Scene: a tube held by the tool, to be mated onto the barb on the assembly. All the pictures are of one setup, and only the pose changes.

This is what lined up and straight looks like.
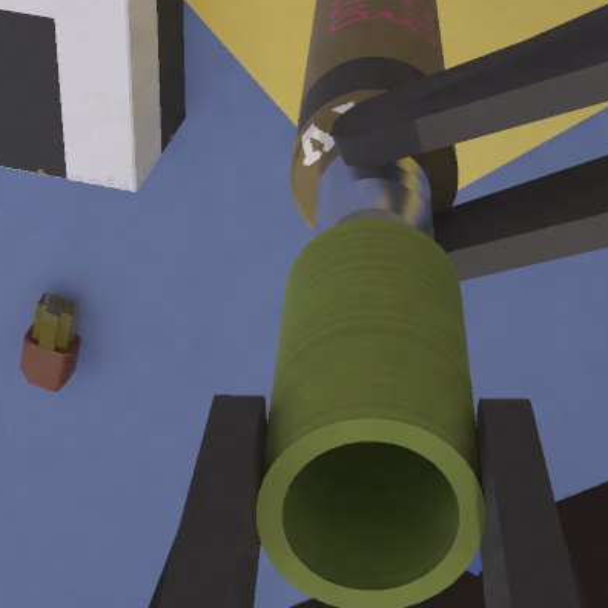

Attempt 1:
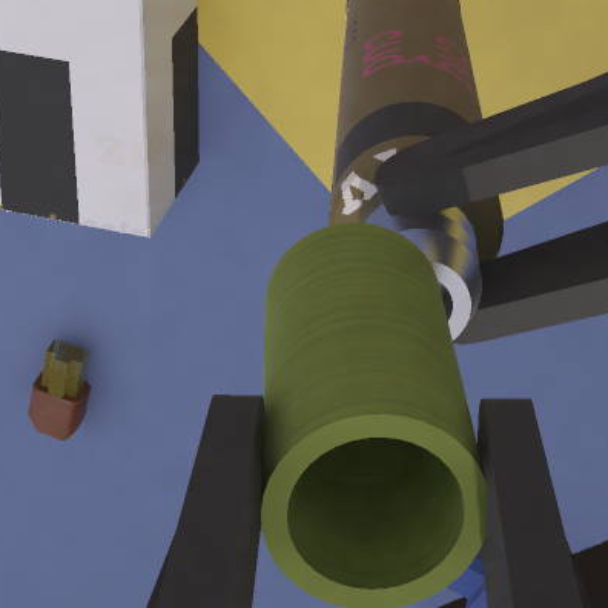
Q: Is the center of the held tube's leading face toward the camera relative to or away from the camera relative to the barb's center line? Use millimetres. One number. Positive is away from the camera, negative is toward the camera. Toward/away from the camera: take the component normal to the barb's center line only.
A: -1.7

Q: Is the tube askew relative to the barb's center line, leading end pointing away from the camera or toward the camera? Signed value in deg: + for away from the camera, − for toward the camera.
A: 0

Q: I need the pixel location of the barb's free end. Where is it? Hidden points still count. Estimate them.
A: (420,306)

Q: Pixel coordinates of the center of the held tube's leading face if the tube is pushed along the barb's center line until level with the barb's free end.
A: (353,290)

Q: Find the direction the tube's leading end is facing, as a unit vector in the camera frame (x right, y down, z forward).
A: [-0.05, -0.35, 0.94]

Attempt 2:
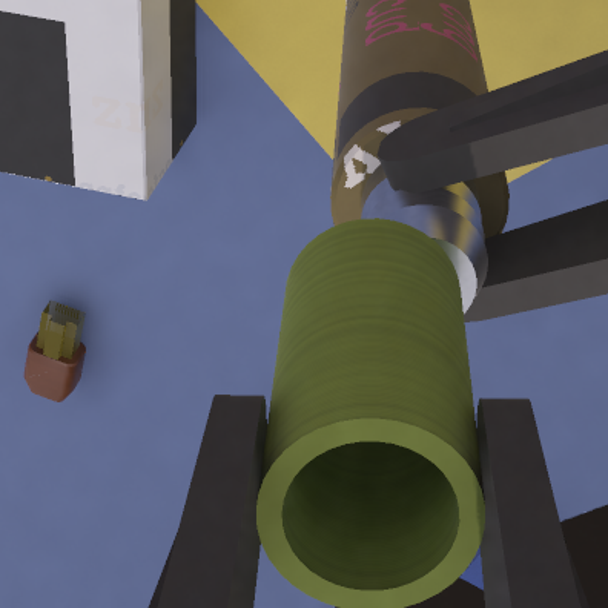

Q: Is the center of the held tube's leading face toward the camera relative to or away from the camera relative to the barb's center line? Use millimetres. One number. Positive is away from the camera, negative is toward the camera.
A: 1.2

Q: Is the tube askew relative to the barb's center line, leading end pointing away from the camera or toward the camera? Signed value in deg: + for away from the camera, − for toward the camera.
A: 0

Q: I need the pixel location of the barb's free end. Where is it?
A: (425,284)

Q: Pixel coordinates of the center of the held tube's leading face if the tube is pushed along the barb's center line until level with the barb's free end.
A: (373,296)

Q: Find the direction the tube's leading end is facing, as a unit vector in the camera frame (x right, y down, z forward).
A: [0.01, -0.37, 0.93]
